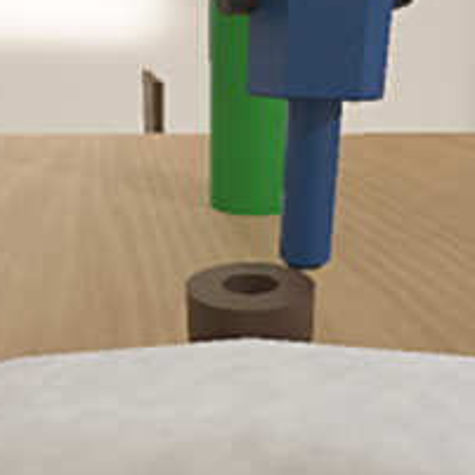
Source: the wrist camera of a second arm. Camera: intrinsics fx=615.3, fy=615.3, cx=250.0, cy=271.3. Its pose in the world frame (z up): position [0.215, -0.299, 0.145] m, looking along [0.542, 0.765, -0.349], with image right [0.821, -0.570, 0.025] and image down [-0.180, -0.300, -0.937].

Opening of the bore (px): (250, 283)
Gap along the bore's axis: 0.3 mm
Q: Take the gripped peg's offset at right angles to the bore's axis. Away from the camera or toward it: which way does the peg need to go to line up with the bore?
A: toward
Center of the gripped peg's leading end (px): (303, 265)
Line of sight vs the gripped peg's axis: 72°
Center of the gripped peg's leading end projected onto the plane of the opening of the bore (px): (303, 267)
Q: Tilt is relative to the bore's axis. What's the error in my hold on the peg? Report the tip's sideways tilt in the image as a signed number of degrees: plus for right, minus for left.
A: -2°
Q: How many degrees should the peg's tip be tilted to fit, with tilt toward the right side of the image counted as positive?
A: 2°
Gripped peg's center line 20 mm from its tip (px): (311, 151)
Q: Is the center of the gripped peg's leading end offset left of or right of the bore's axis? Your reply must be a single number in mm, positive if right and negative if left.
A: +9.0
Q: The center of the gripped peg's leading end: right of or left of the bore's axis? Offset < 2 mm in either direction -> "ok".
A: Right
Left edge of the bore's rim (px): (221, 283)
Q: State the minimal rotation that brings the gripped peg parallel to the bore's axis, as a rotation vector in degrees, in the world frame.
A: [1, -3, 0]
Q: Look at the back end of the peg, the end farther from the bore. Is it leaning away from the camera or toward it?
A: Away
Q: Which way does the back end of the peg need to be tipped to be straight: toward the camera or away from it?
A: The back end needs to be tipped toward the camera.
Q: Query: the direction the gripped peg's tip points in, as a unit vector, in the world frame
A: [-0.03, -0.02, -1.00]
